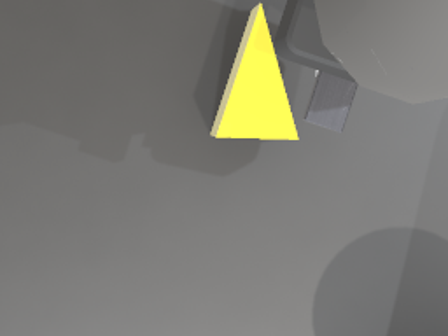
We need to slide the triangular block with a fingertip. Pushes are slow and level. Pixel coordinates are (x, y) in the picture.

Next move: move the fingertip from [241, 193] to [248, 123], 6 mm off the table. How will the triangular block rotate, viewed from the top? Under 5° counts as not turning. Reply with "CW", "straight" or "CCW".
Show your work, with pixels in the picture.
In the picture, it goes mostly up.
The center of mass is at [253, 93].
The push's line passes through the center of mass.
Pushing up, through the center of mass, slides it with almost no turn.
Answer: straight
